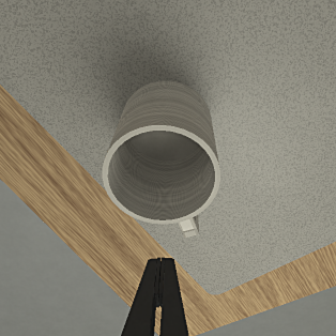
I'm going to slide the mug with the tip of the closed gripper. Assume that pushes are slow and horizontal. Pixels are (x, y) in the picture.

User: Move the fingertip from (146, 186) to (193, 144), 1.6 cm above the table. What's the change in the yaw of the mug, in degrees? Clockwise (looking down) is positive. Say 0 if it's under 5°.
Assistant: -40
